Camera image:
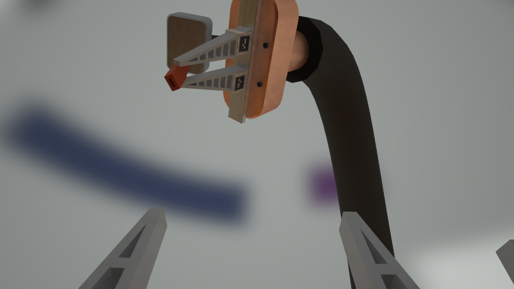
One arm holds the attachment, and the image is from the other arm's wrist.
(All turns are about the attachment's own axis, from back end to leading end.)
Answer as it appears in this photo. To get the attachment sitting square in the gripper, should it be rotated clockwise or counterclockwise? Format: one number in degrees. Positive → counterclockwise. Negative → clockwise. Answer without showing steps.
-28
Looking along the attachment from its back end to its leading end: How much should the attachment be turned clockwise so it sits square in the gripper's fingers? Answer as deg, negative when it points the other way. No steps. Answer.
-28
